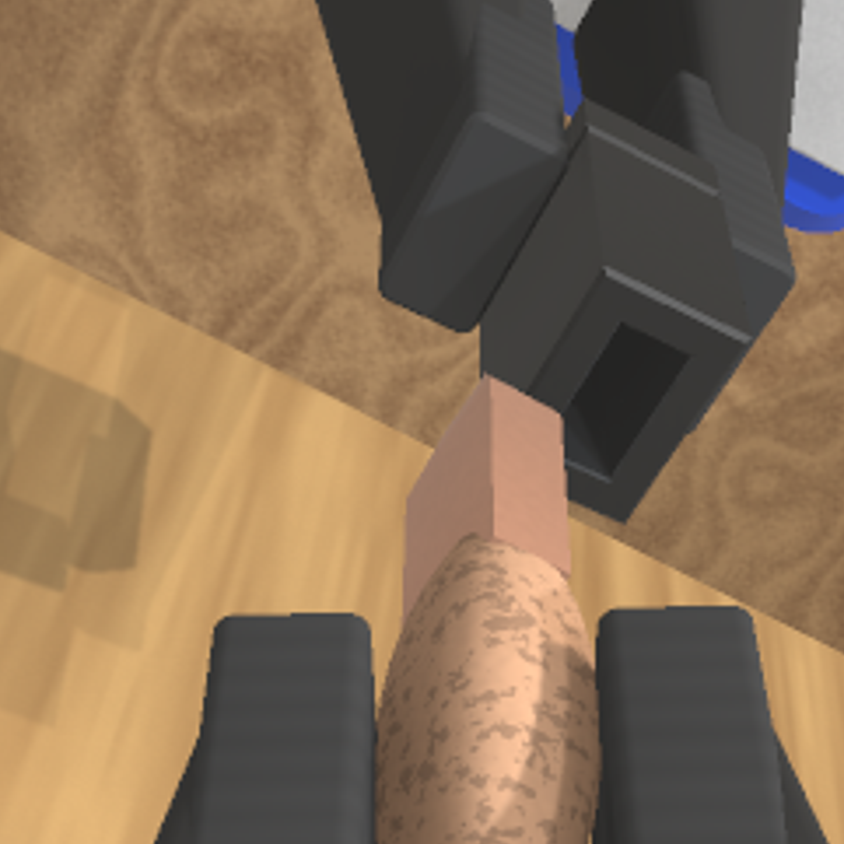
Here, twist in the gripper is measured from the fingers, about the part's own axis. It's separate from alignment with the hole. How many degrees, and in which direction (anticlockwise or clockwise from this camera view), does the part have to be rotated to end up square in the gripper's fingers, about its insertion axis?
32°, anticlockwise
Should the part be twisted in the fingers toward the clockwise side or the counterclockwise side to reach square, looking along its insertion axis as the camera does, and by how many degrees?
the counterclockwise side, 32 degrees
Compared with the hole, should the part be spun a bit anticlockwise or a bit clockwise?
anticlockwise
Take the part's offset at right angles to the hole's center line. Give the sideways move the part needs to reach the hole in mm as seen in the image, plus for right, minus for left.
+9.1 mm
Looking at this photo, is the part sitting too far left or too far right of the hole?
It's sitting too far left.
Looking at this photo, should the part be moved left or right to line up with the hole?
It should be moved right.
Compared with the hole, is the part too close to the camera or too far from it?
Too close
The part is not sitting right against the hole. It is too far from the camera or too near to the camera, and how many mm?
Too near to the camera, by 2.2 mm.
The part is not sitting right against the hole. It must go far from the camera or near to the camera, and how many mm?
Far from the camera, by 2.2 mm.
